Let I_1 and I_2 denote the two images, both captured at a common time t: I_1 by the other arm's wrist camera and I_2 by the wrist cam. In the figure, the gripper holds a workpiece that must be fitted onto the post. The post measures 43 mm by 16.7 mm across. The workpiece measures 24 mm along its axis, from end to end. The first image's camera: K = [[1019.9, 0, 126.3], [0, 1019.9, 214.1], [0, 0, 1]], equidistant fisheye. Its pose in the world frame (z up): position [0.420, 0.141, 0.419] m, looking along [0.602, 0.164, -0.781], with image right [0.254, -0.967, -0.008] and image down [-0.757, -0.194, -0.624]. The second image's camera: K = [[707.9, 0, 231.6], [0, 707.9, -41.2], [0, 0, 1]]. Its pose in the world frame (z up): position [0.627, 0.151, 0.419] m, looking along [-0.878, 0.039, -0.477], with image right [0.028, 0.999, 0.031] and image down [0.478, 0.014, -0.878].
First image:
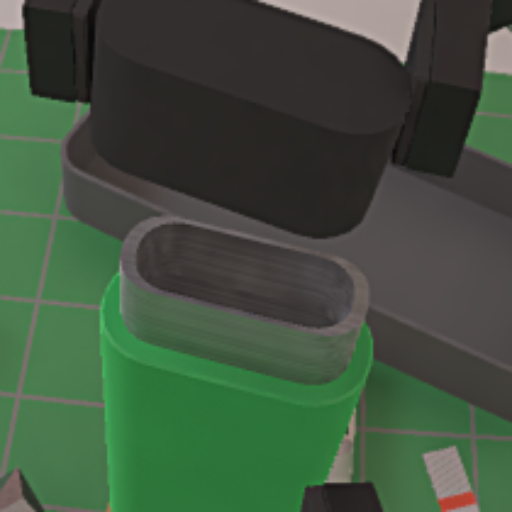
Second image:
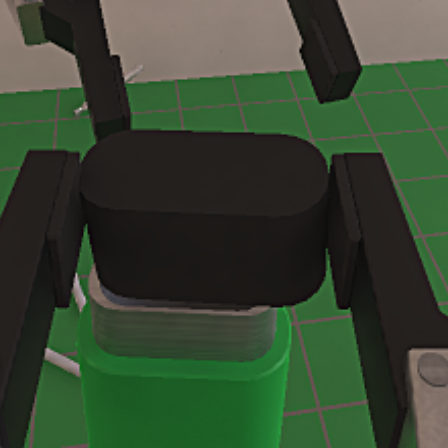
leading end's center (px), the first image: (230, 158)
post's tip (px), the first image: (244, 273)
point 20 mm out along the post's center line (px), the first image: (255, 198)
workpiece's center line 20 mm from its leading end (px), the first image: (250, 70)
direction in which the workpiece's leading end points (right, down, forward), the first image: [-0.07, 0.60, 0.80]
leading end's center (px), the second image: (210, 258)
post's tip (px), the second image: (184, 279)
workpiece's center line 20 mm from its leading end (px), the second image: (203, 186)
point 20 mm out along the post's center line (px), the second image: (184, 216)
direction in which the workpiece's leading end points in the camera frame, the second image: [0.05, 0.88, 0.47]
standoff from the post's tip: 18.0 mm
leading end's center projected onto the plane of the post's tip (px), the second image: (208, 314)
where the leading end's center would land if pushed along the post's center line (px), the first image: (223, 227)
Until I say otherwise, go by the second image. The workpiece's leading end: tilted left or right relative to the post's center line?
right
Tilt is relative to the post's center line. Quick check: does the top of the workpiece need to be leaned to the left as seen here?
No.
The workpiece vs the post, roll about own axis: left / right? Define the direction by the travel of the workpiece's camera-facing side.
left
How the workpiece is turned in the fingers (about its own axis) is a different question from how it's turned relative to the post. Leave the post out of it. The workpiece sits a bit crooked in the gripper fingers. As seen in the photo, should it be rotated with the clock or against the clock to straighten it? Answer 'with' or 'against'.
against
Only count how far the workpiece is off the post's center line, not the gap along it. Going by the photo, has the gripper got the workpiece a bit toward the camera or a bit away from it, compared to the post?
A bit toward the camera, 8.9 mm.
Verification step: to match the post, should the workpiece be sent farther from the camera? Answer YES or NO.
YES
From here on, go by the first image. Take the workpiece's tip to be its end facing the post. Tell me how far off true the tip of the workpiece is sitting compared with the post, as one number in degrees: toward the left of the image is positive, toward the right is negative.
4.5°
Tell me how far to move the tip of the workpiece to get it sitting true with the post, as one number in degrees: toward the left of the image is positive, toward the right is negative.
-4.5°
